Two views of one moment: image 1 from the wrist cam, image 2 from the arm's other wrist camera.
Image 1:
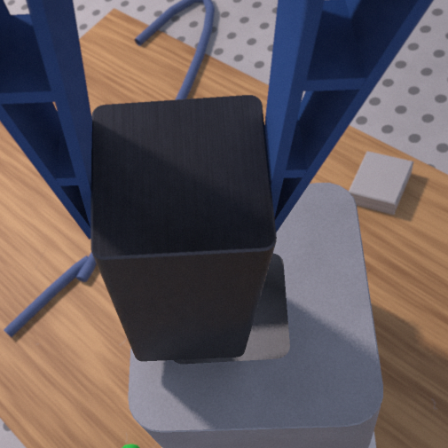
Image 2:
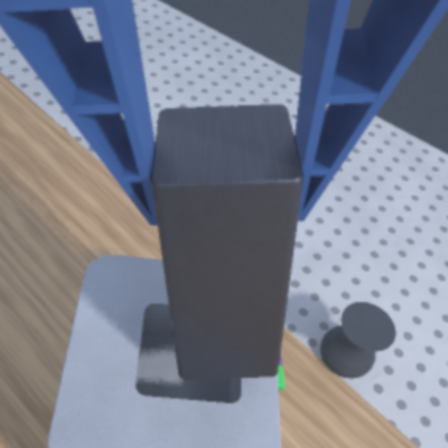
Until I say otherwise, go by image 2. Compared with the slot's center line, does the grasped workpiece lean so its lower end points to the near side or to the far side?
Near side

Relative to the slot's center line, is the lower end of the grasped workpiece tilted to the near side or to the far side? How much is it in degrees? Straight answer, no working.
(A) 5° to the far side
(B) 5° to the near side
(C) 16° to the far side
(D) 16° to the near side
B

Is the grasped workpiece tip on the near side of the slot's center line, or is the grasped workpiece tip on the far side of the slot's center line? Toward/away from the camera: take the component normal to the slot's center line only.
Far side

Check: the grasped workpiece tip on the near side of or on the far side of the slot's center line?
Far side

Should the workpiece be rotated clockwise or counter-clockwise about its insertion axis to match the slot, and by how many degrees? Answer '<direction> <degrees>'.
clockwise 2

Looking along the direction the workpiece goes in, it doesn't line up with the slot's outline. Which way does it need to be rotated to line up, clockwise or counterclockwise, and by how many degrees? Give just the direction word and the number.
clockwise 2

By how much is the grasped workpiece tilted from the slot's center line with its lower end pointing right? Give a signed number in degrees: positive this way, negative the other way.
11

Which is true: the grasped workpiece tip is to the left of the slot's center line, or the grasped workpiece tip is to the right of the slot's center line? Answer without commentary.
Right

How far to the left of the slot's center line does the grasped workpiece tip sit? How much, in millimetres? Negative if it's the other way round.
-11
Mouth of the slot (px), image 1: (227, 307)
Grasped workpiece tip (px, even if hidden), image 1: (187, 306)
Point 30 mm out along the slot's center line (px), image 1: (213, 261)
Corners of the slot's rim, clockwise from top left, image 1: (172, 262), (282, 251), (290, 358), (170, 364)
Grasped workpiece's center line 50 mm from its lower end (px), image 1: (183, 240)
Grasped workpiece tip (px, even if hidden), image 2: (226, 337)
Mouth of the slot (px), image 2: (191, 350)
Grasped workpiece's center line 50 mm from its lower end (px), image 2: (225, 234)
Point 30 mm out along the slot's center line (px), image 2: (201, 308)
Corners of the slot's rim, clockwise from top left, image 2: (145, 302), (241, 311), (241, 404), (133, 395)
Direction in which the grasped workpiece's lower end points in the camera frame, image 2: [0.04, 0.69, 0.72]
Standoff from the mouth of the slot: 8 mm
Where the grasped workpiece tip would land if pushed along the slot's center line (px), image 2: (223, 347)
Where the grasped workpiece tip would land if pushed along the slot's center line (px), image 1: (191, 317)
